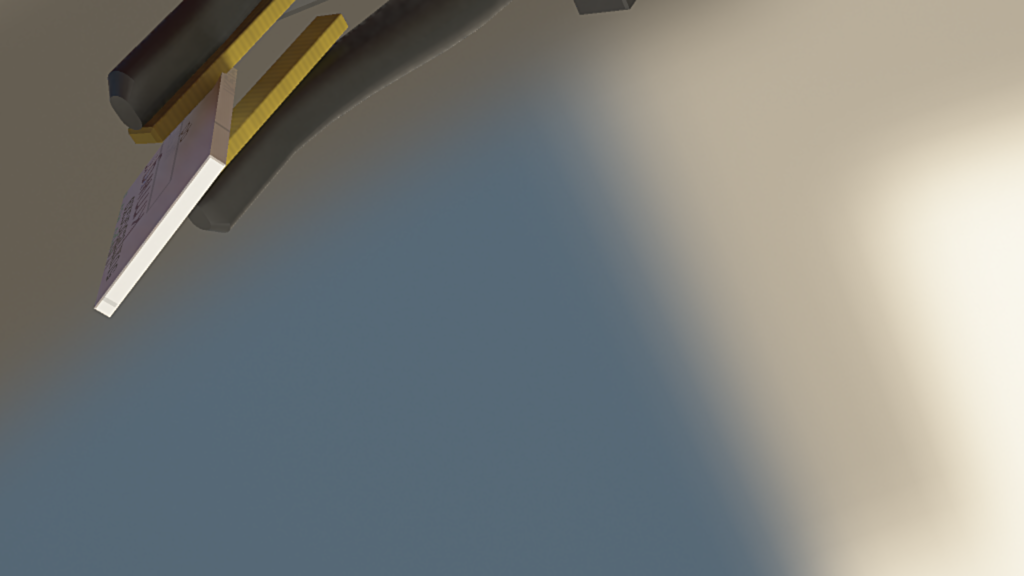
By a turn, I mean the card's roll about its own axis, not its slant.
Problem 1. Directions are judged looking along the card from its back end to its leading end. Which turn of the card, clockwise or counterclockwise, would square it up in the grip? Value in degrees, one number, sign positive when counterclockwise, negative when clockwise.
26
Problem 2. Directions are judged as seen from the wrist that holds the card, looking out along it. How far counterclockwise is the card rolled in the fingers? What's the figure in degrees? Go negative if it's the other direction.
-26
